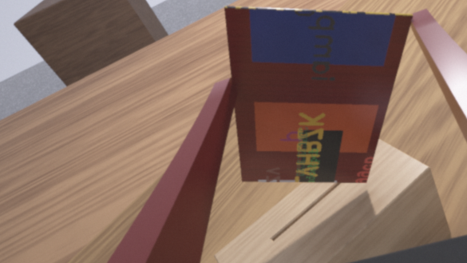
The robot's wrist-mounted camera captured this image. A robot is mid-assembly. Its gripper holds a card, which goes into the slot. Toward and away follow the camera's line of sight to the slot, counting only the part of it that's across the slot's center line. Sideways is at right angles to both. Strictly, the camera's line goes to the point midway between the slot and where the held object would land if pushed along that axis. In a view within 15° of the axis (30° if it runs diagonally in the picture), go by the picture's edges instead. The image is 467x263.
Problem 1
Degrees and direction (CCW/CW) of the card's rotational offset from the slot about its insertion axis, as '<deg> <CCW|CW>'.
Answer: 35 CW
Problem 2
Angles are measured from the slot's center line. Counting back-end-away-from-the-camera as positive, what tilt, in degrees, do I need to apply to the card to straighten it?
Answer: 20 degrees
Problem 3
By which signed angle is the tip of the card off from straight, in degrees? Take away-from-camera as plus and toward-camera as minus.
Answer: +20°
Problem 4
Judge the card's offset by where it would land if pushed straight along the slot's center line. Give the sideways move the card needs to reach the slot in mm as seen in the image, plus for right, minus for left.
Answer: +2 mm
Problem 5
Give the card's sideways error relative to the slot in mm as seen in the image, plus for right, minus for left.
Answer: -2 mm
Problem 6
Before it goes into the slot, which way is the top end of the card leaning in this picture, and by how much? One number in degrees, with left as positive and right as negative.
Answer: -19°
